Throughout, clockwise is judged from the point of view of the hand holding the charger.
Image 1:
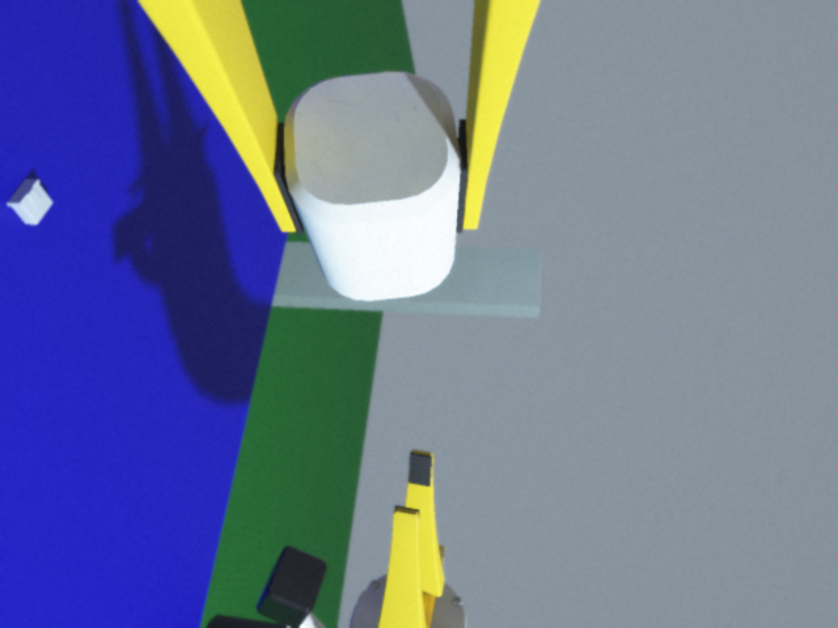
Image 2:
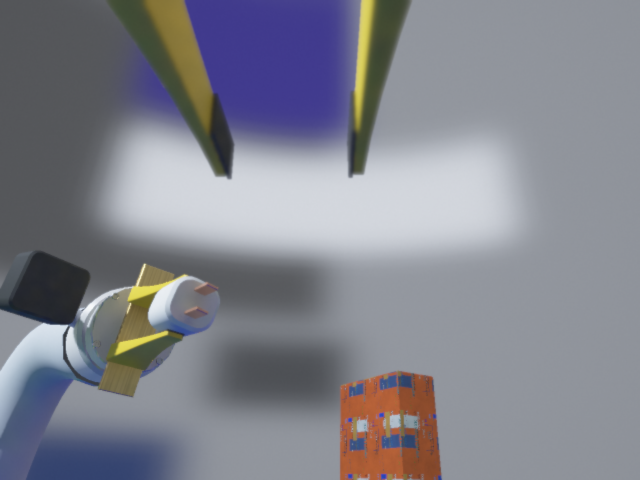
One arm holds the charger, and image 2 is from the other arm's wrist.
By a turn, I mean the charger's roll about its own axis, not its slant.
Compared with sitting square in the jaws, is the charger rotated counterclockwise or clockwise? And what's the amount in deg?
6° counterclockwise
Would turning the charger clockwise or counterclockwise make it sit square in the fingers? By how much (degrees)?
6° clockwise
